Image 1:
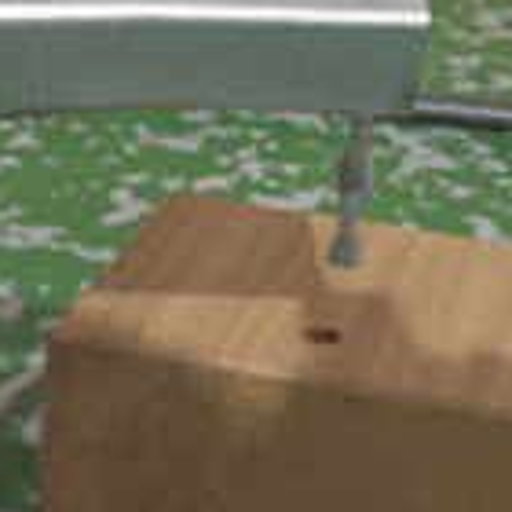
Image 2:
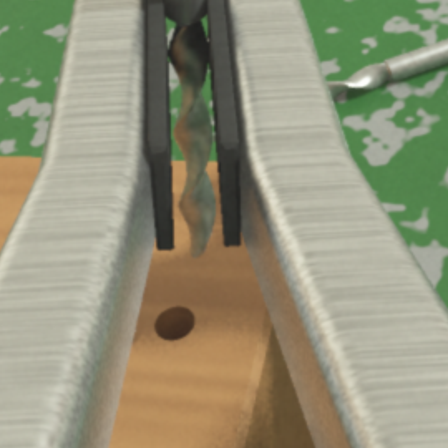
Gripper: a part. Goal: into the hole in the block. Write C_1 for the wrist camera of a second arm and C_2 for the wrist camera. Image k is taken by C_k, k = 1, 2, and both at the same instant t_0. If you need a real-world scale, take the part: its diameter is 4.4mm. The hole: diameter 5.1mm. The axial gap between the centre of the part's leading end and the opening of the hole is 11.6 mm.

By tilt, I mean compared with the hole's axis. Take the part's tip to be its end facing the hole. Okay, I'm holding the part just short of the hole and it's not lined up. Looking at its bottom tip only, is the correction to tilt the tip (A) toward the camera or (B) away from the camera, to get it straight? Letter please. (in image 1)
A
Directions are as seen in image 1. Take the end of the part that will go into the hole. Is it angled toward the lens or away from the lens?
Away from the lens
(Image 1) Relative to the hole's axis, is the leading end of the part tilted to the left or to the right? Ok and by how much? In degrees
Left, 1°
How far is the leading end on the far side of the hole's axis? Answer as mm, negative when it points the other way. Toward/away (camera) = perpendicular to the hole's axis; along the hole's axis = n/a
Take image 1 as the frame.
-5.3
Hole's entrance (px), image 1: (321, 335)
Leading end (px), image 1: (342, 263)
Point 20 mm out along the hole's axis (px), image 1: (338, 176)
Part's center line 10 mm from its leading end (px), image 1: (352, 186)
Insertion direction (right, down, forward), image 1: [-0.08, 0.90, 0.44]
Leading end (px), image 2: (199, 244)
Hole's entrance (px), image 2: (174, 323)
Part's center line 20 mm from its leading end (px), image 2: (191, 112)
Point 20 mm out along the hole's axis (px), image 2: (137, 205)
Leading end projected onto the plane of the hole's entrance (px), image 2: (218, 310)
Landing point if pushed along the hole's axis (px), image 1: (332, 355)
